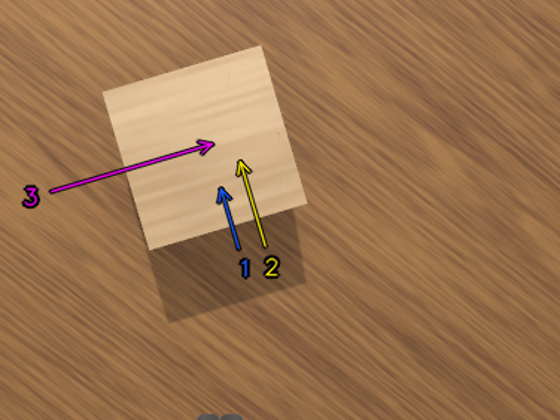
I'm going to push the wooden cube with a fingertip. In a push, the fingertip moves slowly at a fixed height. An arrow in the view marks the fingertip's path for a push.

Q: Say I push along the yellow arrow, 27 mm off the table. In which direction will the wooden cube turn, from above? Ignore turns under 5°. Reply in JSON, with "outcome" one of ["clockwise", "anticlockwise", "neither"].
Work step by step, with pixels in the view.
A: The push goes from (265, 246) to (240, 161).
In the view, it goes mostly up.
The center of mass is at (206, 144).
The push's line passes right of the center of mass.
Pushing up, right of the center of mass, turns it counterclockwise.
Answer: {"outcome": "anticlockwise"}
